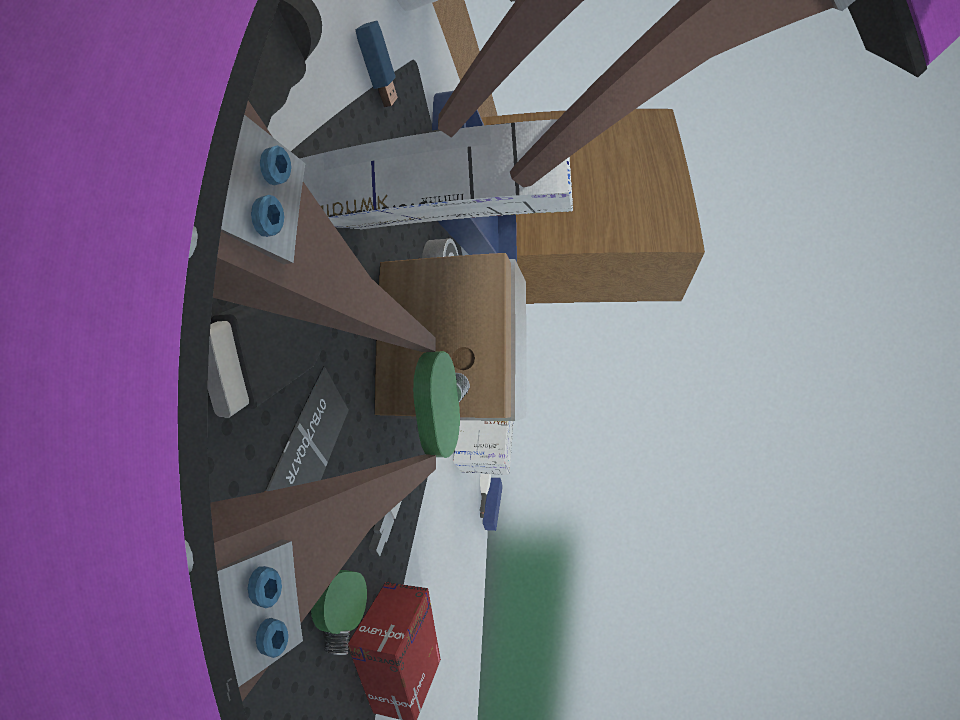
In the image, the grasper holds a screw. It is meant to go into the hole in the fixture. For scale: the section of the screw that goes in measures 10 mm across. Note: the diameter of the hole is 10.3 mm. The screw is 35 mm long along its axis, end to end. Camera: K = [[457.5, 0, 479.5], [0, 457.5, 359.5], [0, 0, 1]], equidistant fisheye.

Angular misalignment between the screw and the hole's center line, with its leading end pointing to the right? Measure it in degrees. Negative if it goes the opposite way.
+2.3
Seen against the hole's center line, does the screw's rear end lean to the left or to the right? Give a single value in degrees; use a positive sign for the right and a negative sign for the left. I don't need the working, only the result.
-2.3
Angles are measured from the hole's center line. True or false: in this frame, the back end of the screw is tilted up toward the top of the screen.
False
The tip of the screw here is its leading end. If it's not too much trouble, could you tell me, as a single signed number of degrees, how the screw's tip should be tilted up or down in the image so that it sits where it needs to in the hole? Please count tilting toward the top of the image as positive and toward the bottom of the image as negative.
-20.7°
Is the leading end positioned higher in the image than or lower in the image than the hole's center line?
lower
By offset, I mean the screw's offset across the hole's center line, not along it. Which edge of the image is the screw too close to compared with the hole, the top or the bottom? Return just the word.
bottom
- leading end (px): (457, 384)
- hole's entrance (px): (463, 358)
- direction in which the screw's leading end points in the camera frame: [0.24, -0.27, 0.93]
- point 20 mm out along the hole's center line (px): (450, 353)
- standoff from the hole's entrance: 25.0 mm
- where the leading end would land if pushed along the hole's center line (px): (472, 386)
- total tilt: 20.9°
